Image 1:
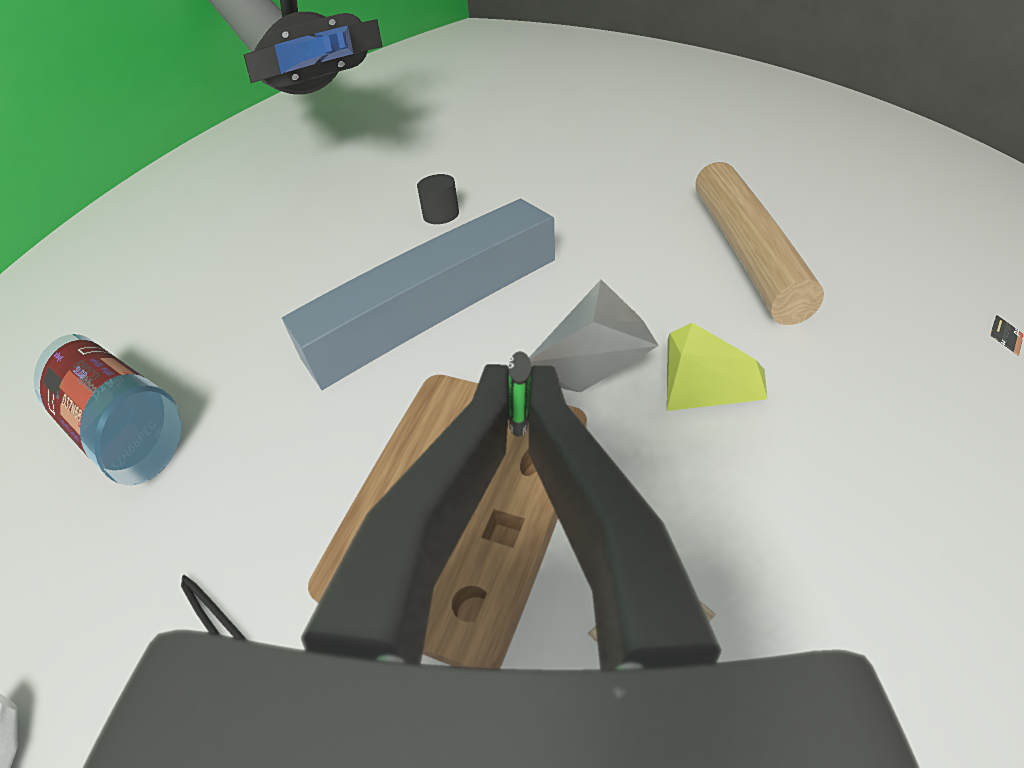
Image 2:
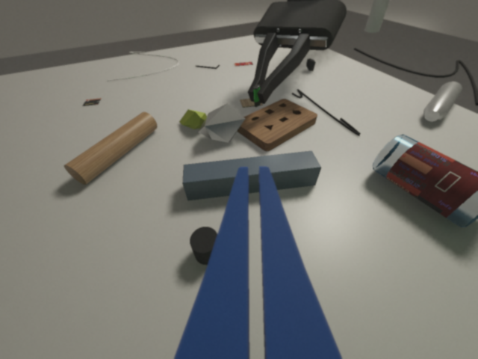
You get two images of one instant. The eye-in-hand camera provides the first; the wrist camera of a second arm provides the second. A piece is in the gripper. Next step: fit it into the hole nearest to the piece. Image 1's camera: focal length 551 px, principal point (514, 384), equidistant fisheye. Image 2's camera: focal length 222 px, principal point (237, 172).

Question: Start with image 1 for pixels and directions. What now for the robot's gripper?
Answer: Tilt the piece's back end 4° left, pivoting on its tip. Twist it 19° clockwise, as seen from its back end. Move the piece 3.5 mm right and 1.1 mm closer to the camera. Then guide it straight in.
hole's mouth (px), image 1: (531, 460)
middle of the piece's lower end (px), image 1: (518, 421)
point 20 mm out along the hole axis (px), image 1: (529, 429)
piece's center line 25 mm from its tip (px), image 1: (519, 370)
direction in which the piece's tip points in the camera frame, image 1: [-0.01, 0.67, 0.74]
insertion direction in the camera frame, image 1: [0.06, 0.65, 0.76]
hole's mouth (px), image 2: (255, 118)
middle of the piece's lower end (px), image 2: (257, 104)
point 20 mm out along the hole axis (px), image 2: (255, 106)
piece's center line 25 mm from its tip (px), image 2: (256, 87)
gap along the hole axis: 23.4 mm
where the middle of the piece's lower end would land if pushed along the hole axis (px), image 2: (257, 119)
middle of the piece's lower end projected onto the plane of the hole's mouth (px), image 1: (522, 458)
